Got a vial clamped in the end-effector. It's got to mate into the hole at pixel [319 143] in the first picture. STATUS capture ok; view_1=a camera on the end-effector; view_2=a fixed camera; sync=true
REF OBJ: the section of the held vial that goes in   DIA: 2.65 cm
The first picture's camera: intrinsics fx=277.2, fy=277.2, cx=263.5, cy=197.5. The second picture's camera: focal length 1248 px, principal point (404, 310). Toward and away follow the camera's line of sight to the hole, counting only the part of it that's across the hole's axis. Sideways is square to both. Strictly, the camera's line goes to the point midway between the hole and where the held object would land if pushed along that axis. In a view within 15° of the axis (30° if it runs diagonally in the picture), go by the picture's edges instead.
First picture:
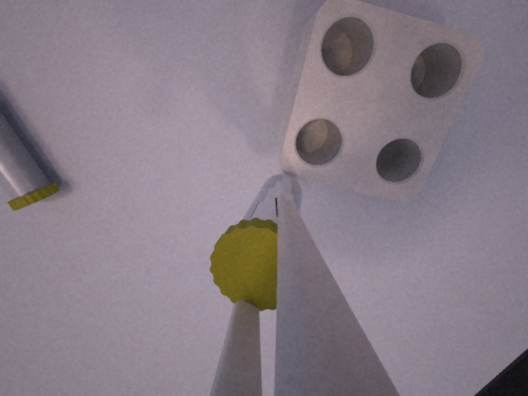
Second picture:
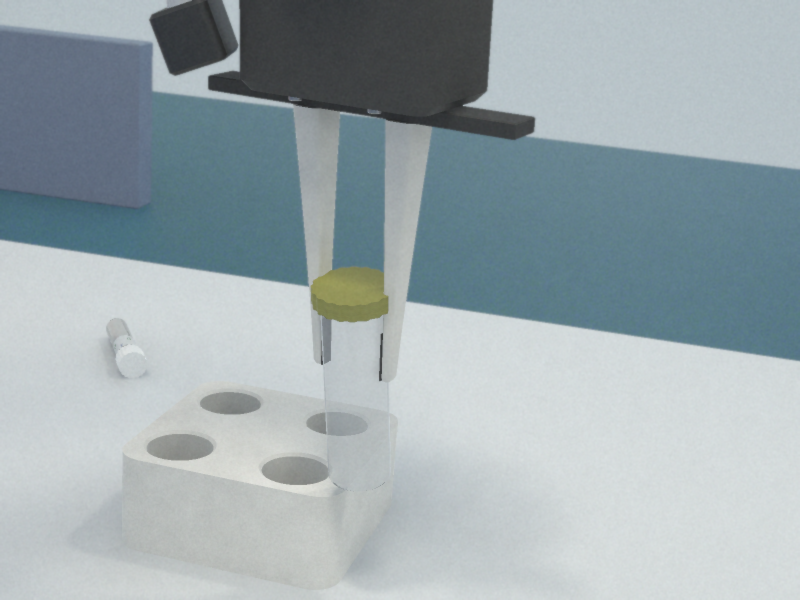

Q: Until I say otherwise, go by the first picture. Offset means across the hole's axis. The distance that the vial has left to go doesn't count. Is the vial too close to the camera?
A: No.
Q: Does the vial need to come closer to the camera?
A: Yes.
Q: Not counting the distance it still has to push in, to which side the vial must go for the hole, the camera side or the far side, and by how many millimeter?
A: To the camera side, 14 mm.
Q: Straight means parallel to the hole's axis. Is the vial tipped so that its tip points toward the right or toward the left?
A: Its tip points toward the right.
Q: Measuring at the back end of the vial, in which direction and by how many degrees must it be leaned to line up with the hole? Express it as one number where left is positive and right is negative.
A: -7°
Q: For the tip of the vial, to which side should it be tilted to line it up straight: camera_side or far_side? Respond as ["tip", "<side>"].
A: ["tip", "camera_side"]
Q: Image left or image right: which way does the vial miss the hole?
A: Image left
